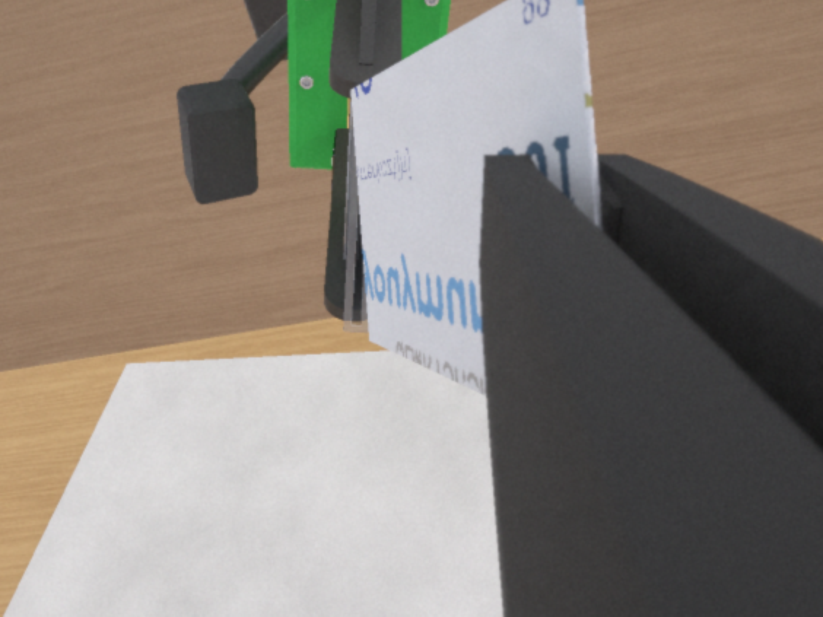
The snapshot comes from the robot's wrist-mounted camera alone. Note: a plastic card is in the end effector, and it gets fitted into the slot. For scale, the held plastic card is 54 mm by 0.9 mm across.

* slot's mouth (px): (362, 223)
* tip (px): (361, 214)
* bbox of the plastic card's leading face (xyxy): [350, 96, 372, 334]
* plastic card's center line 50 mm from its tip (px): (459, 211)
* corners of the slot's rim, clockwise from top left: (363, 109), (373, 110), (360, 324), (351, 324)
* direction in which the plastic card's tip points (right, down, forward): [-0.31, 0.05, 0.95]
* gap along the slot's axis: 10.9 mm
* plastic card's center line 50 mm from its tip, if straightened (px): (356, 348)
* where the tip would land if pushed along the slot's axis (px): (362, 194)

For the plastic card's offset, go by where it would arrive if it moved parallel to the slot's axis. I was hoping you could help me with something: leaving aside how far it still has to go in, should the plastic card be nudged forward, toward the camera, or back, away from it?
back

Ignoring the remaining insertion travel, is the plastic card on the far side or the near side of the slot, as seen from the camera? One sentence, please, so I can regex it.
It is on the near side.

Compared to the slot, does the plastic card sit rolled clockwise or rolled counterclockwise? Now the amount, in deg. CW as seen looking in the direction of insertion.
counterclockwise, 4 degrees

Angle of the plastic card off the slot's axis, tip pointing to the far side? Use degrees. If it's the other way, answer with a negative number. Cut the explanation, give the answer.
+26

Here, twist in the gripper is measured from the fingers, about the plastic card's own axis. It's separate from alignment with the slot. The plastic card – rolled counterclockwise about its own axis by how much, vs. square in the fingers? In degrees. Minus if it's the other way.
+4
